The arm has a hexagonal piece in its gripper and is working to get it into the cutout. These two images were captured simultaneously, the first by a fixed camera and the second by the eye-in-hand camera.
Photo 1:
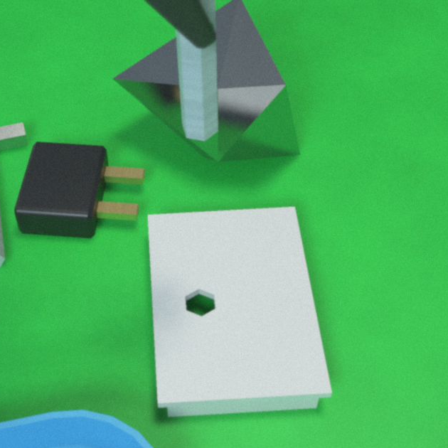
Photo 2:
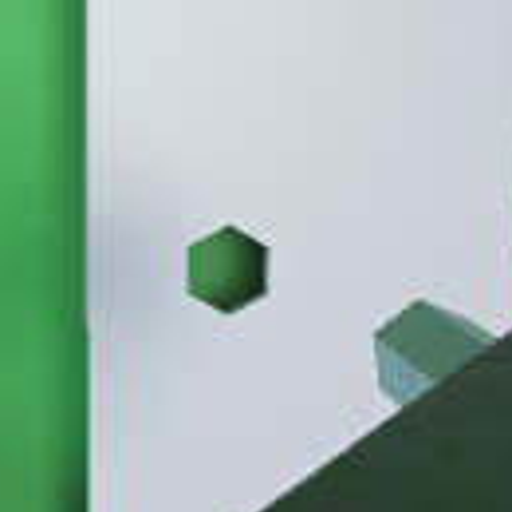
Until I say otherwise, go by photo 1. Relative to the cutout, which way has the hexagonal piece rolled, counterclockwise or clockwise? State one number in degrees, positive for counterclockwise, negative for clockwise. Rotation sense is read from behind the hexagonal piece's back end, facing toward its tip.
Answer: 9.1
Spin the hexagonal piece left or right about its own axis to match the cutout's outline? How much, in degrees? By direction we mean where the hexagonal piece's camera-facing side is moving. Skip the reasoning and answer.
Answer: left, 9.1°
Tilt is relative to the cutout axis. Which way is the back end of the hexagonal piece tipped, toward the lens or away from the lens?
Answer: Toward the lens
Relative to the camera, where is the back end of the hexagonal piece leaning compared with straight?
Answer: Toward the camera
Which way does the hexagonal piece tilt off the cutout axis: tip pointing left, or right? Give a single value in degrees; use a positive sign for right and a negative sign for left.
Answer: 2.5
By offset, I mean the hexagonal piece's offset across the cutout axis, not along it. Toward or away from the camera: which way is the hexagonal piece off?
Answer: Away from the camera
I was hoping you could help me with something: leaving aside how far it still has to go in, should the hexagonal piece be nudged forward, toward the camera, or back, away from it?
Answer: forward
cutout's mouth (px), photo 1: [200, 302]
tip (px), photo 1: [200, 128]
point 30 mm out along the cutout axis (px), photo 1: [201, 255]
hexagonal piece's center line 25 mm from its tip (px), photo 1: [197, 65]
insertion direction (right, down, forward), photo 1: [0.02, 0.60, 0.80]
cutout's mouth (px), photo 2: [229, 270]
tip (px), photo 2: [424, 353]
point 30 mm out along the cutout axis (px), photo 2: [282, 303]
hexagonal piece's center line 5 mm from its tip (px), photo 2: [438, 363]
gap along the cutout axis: 89.5 mm
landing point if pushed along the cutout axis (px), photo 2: [224, 239]
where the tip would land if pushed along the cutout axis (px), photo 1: [197, 293]
